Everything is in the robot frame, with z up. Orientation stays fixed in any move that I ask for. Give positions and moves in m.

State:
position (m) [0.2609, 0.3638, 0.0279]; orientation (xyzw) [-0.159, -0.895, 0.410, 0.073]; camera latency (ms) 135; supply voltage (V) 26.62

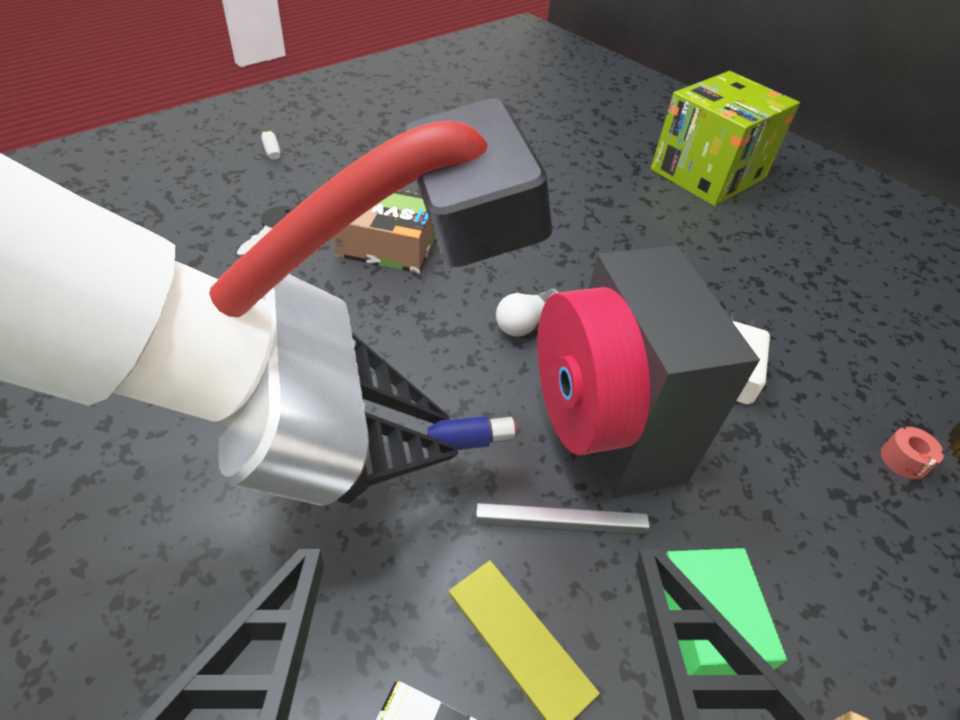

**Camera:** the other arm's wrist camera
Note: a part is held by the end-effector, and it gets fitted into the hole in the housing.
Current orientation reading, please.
[-0.159, -0.895, 0.410, 0.073]
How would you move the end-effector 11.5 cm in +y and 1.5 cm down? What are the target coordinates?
[0.2609, 0.4788, 0.0129]
